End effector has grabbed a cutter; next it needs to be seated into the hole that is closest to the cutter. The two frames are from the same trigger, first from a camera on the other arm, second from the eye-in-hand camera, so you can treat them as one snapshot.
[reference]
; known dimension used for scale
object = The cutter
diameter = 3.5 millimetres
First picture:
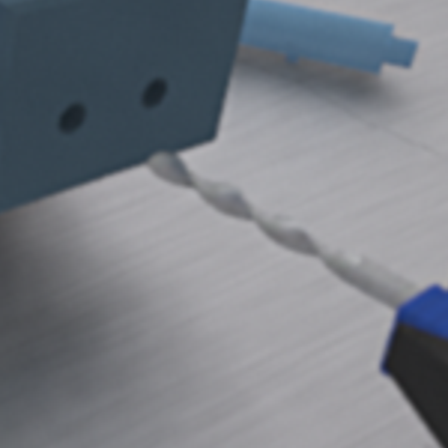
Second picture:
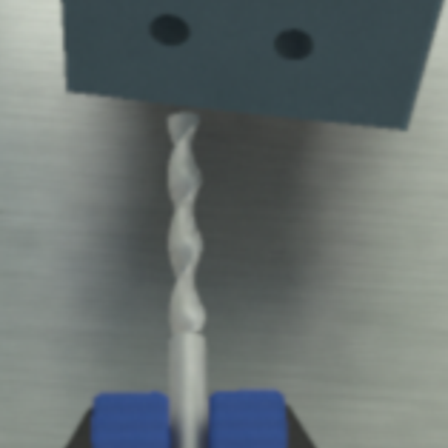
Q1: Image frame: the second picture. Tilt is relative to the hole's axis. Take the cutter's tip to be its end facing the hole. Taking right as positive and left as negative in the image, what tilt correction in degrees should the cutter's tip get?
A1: 6°

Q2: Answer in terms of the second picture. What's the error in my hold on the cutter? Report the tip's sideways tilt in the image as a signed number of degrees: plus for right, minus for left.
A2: -6°

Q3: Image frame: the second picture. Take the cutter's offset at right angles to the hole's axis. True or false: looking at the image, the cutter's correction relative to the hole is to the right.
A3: False
